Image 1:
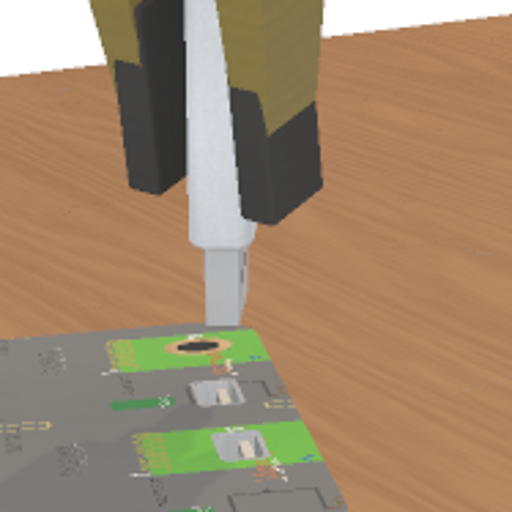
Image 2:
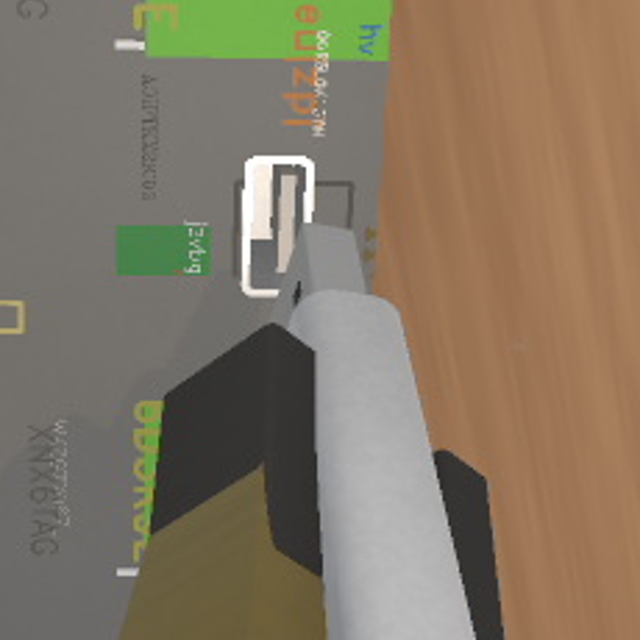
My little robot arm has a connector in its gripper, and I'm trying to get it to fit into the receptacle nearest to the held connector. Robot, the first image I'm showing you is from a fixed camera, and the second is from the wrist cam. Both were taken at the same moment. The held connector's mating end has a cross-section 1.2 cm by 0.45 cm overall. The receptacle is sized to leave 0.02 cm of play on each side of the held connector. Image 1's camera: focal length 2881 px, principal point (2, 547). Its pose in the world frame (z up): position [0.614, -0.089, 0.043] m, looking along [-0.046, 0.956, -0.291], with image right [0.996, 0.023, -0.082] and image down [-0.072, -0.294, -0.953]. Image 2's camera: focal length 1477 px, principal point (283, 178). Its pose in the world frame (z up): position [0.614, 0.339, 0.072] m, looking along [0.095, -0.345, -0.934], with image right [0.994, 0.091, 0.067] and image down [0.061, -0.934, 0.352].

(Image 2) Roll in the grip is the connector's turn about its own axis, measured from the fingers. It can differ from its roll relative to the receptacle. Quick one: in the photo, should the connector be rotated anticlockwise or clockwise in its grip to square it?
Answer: It should be rotated clockwise in its grip.

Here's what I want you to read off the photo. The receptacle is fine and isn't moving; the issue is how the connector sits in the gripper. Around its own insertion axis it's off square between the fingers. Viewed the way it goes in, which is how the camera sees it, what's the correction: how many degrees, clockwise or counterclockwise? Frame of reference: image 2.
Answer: 30 degrees clockwise

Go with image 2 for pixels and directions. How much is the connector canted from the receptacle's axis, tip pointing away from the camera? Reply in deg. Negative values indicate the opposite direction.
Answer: -13

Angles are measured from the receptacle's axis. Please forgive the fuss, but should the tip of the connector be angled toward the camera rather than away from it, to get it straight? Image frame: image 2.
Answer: No

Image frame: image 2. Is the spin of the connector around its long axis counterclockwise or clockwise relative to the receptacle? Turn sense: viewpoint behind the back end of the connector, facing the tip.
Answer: Clockwise

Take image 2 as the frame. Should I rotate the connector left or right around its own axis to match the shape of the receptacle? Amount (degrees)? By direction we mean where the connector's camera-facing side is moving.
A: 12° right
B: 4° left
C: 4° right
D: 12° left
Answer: D

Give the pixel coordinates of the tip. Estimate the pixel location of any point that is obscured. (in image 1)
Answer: (226, 308)

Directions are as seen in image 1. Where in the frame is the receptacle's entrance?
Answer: (217, 392)

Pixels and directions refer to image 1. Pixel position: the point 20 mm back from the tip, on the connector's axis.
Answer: (225, 168)

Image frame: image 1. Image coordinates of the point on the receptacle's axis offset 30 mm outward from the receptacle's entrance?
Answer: (203, 171)

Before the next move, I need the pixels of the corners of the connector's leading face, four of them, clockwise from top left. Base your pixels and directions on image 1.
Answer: (214, 289), (247, 289), (239, 328), (205, 327)

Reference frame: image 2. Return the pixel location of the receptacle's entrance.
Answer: (277, 227)

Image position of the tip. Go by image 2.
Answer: (308, 281)

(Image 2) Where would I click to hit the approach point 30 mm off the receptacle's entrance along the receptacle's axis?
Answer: (303, 387)

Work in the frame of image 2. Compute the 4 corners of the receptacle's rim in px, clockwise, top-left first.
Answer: (252, 163), (306, 164), (300, 289), (248, 289)

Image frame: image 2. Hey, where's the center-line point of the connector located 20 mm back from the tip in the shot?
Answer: (334, 448)

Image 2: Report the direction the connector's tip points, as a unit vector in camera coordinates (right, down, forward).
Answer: [-0.08, -0.55, 0.83]

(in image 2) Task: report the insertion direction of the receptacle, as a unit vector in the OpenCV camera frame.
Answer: [-0.07, -0.35, 0.93]

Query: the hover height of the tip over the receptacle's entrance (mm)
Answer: 11

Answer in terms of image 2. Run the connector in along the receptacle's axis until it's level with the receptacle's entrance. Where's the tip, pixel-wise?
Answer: (298, 229)

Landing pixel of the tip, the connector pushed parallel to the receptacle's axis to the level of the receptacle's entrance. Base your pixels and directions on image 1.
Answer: (231, 391)

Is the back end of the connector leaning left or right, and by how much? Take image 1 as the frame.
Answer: Right, 3°
